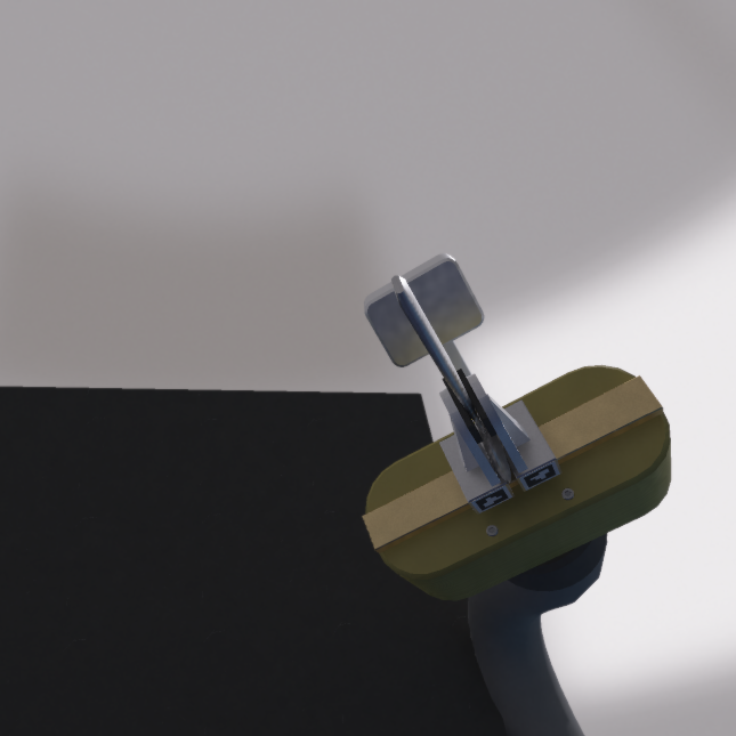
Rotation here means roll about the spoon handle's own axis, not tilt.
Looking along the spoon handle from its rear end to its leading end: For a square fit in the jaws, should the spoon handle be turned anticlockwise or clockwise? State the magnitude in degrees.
Clockwise, 6°
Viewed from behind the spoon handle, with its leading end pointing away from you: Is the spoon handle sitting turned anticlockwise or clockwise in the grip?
Anticlockwise
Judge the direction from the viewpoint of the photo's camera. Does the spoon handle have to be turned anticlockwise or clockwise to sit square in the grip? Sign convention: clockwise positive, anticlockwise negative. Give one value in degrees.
-6
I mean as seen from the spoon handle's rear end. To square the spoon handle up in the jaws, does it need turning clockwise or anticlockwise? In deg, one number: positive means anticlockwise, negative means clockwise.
-6
